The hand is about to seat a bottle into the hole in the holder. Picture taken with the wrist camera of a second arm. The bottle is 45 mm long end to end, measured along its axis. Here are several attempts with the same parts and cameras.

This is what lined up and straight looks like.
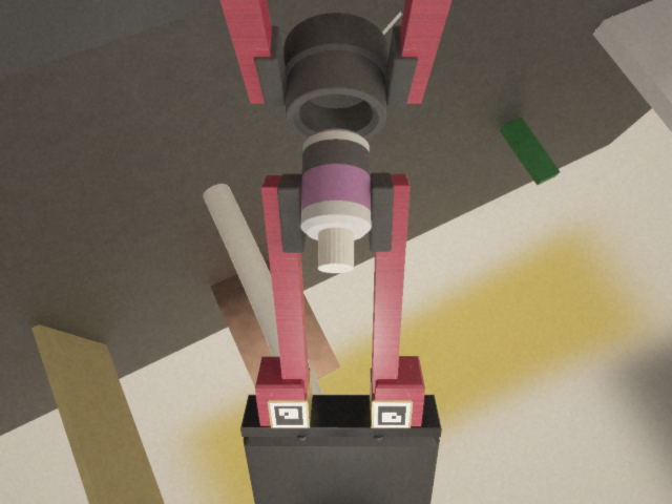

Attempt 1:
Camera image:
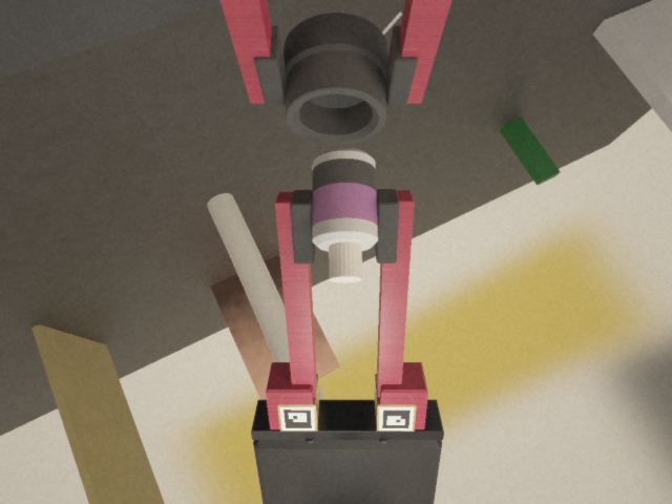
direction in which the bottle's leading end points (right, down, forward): [-0.01, -0.97, 0.25]

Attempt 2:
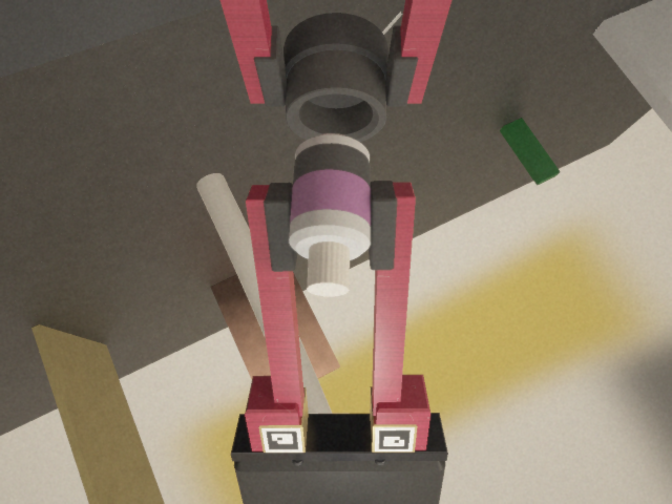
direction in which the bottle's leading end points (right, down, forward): [0.03, -0.92, 0.40]

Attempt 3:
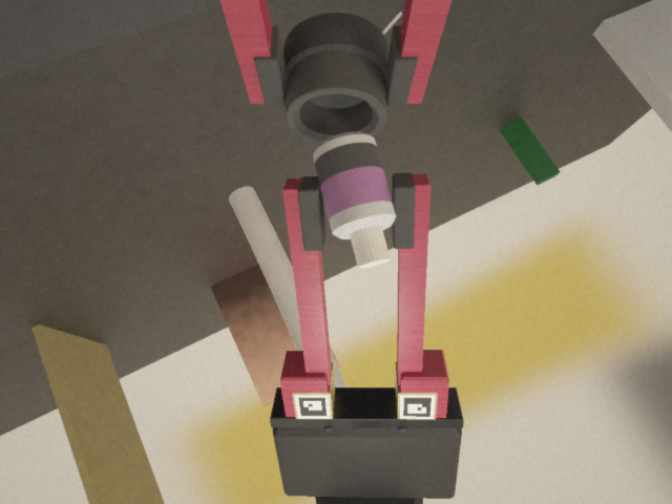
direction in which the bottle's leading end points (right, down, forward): [-0.24, -0.96, 0.17]
